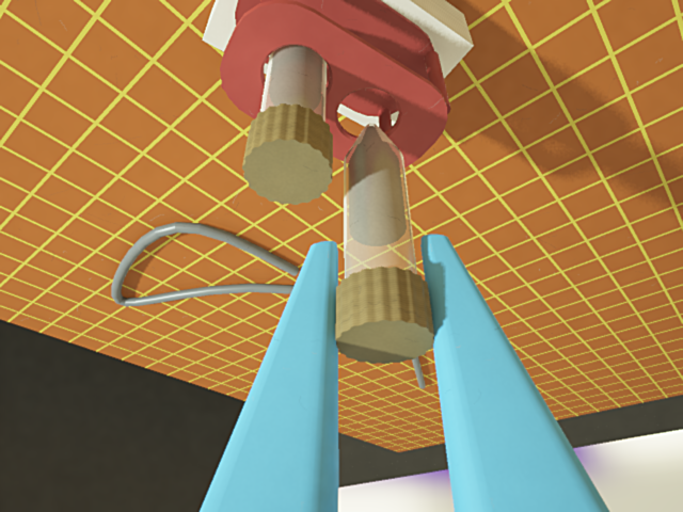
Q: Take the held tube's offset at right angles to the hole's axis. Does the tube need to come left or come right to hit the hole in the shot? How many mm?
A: Left, 0.8 mm
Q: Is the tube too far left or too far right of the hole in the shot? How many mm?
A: Right, 0.8 mm
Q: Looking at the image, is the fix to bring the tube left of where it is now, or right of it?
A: The fix is to bring it left.
